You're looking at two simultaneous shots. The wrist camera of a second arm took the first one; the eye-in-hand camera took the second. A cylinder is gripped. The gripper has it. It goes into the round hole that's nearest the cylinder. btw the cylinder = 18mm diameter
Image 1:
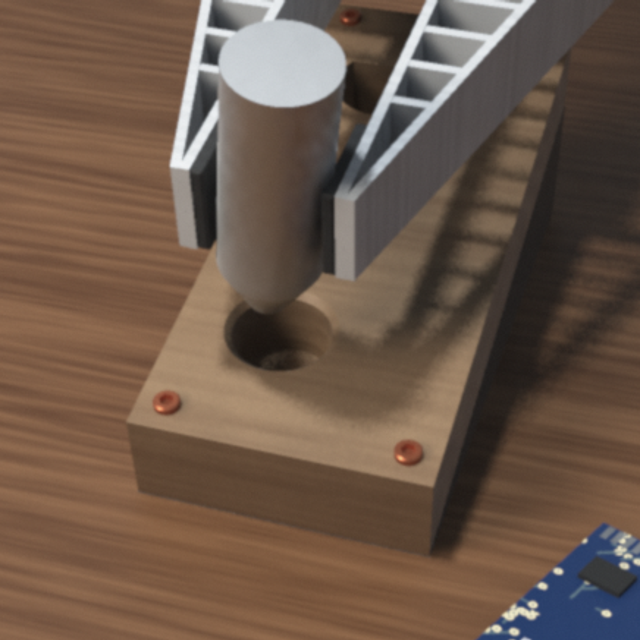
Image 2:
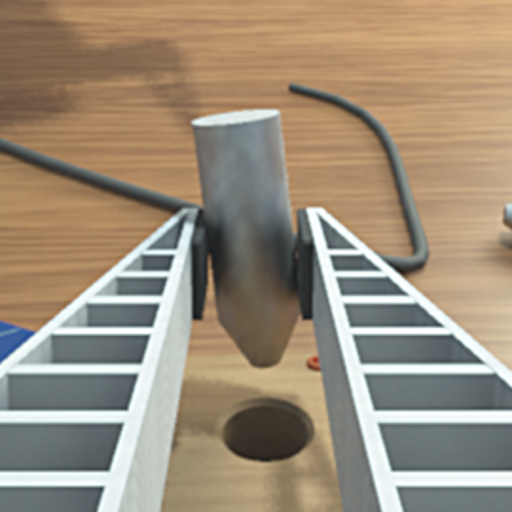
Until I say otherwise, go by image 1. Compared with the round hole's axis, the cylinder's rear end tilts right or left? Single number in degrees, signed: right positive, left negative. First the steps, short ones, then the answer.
Tip at (268, 298)
50 mm back along its center line: (281, 76)
If it were straight, that would be at (252, 50)
The difference has a component of 27.3 px right
At about 6.95 px/mm, that's 27.3 / 6.95 = 3.9 mm
Its rear end leans asin(3.9 / 50) = 4° that way, so its tip points left
Final answer: 4
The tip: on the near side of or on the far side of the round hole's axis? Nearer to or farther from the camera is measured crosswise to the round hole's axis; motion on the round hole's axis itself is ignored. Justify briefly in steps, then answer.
Image 1: tip at (268, 298), round hole at (281, 329)
Image 2: tip at (265, 360), round hole at (265, 427)
Let g be the gap along the axis, d the offset away from image 1's camera, and s the offset to the right in image 1
s ≈ -2.0 mm
In image 1 it looks 5.4 mm out along the axis: 0.7 g + 0.71 d = 5.4
In image 2 it looks 13.0 mm out along the axis: 0.81 g - 0.55 d - 0.23 s = 13.0
Solving: g = 12.4 mm, d = -4.6 mm
Final answer: Near side
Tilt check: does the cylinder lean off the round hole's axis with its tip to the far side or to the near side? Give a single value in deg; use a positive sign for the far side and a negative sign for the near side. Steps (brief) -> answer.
If it were straight, the cylinder would be seen about 46° from end-on
It's seen about 39° from end-on
Its rear end leans 46 - 39 = 7° to the near side, so its tip points to the far side
Final answer: 7
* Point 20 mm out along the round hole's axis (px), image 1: (276, 245)
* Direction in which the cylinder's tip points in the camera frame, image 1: [-0.02, 0.57, 0.82]
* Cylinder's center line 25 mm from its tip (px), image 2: (251, 247)
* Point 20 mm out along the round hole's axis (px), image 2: (265, 340)
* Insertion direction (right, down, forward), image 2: [0.00, 0.98, 0.20]
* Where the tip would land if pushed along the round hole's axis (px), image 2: (265, 412)
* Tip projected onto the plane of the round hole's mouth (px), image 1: (271, 348)
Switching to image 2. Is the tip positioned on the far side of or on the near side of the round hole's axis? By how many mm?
Far side, 5.1 mm
